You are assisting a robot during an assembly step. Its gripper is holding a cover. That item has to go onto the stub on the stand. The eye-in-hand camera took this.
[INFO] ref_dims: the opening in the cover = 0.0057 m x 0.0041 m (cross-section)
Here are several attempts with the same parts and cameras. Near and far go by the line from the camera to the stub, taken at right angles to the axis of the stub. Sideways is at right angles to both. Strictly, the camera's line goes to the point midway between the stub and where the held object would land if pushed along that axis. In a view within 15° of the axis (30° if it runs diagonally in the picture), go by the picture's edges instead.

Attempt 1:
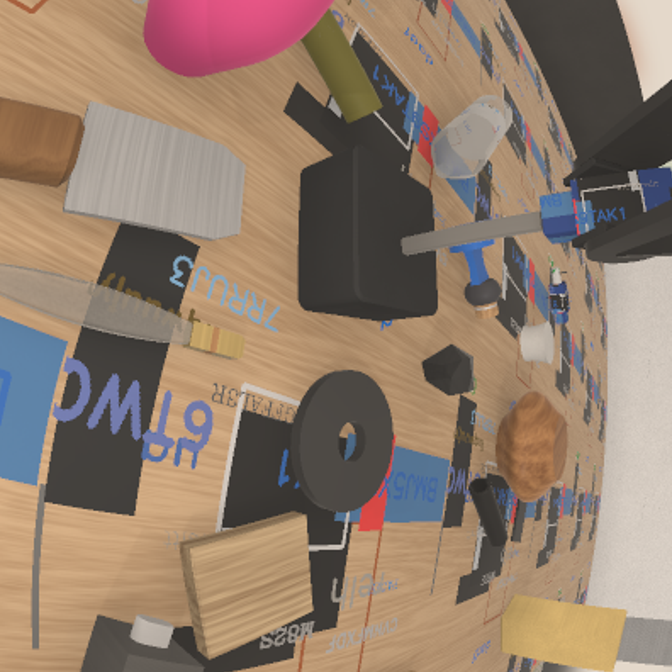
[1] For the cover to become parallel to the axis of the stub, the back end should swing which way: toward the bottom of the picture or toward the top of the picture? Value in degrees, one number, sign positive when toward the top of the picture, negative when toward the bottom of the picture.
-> 0
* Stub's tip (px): (541, 221)

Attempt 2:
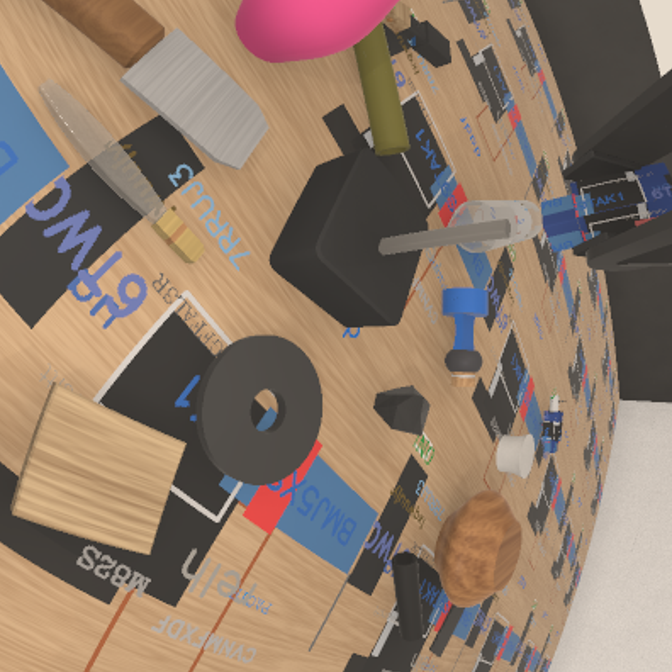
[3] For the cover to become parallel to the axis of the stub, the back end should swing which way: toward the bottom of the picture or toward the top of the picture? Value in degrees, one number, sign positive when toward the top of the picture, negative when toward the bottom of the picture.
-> -8
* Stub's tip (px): (508, 228)

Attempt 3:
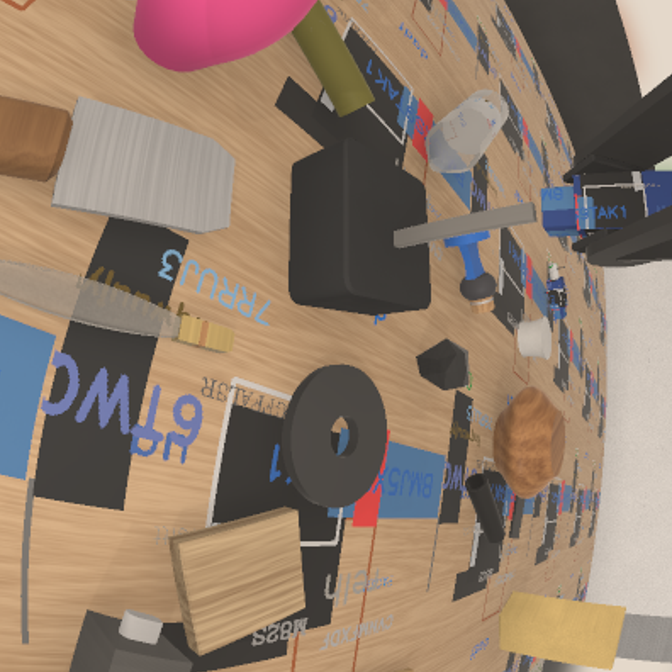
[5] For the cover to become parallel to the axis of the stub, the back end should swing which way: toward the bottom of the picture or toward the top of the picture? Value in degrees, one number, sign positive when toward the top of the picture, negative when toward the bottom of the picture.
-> +5
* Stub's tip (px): (534, 212)

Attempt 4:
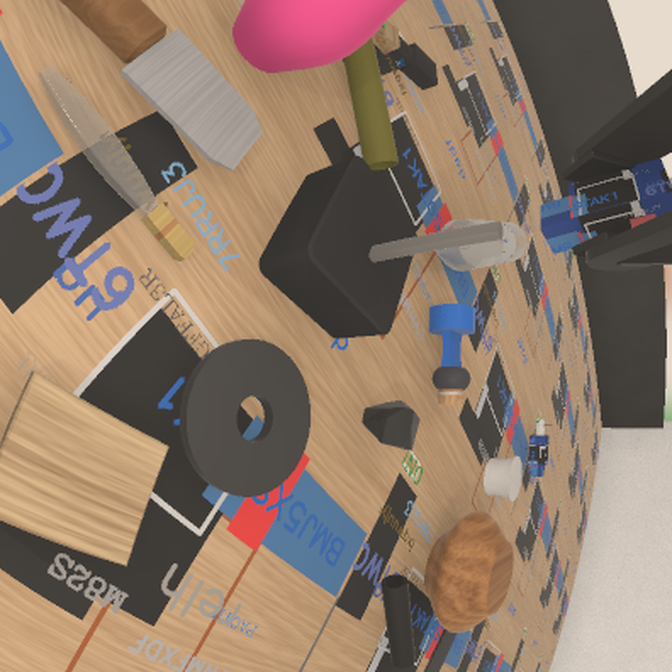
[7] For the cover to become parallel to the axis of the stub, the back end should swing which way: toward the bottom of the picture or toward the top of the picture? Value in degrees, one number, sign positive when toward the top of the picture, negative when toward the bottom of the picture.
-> -8
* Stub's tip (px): (500, 230)
